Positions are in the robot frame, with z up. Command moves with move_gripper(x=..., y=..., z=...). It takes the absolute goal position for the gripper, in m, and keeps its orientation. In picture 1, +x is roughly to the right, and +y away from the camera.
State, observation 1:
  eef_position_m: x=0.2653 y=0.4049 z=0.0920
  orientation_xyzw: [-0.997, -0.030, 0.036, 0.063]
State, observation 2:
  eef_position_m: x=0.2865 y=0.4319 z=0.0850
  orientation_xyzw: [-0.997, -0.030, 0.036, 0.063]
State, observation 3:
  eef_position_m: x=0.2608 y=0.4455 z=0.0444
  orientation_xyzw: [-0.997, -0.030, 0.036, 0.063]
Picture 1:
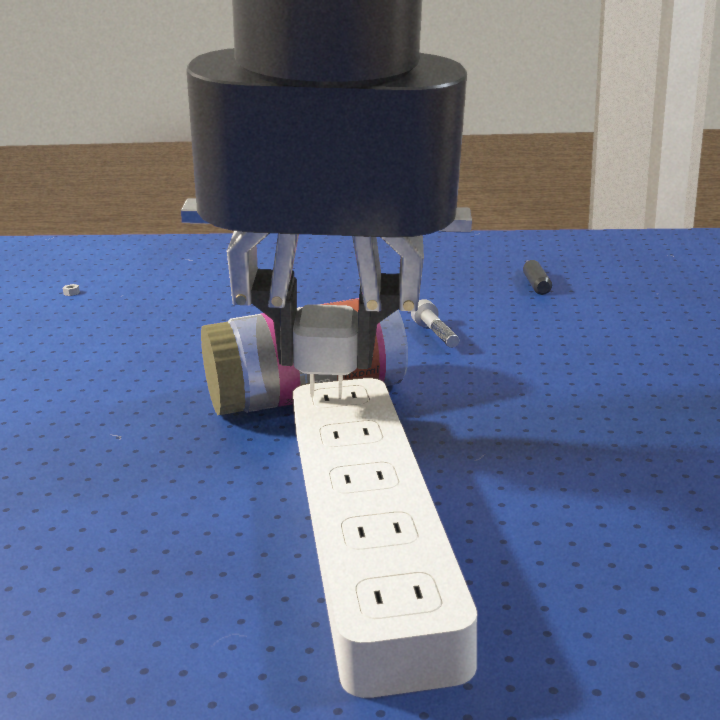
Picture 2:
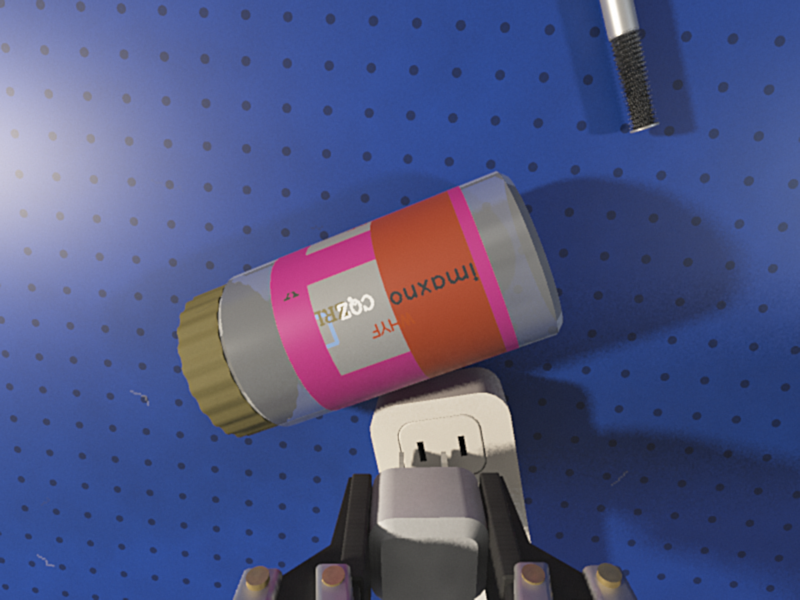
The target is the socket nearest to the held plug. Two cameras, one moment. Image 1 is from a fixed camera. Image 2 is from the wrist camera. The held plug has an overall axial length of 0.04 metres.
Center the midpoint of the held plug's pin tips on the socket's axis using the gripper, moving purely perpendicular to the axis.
move_gripper(x=0.2666, y=0.4483, z=0.0444)
